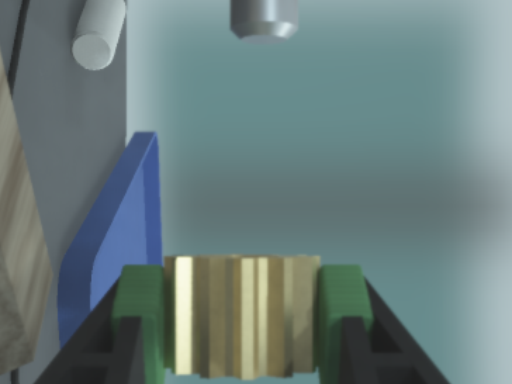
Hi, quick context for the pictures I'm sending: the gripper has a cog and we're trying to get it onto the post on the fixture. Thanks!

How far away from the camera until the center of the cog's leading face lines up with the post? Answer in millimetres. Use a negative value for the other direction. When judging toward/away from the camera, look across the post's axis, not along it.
5.9
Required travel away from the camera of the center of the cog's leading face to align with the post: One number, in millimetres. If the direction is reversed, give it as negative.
5.9
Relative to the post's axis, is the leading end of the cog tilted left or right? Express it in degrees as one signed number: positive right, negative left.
0
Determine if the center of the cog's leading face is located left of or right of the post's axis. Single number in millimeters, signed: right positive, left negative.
-3.9
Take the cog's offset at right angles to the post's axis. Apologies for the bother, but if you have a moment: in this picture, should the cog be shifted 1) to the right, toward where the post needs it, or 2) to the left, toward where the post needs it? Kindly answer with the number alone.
1
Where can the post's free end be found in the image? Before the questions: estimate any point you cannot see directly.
(263, 39)
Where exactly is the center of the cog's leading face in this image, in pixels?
(242, 256)
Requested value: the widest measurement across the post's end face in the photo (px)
46 px
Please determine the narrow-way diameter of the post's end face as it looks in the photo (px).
10 px
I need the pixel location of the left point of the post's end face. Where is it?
(240, 39)
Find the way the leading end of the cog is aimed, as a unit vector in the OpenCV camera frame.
[0.00, -1.00, 0.04]
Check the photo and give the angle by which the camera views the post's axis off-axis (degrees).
78°
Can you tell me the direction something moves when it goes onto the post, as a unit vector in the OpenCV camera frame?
[0.00, -1.00, 0.03]
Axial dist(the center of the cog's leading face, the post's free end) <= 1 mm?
No
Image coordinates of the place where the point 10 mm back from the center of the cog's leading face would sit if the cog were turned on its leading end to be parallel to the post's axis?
(242, 313)
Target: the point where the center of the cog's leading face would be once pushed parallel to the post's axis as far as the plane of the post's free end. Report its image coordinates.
(242, 32)
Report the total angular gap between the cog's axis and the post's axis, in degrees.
0°
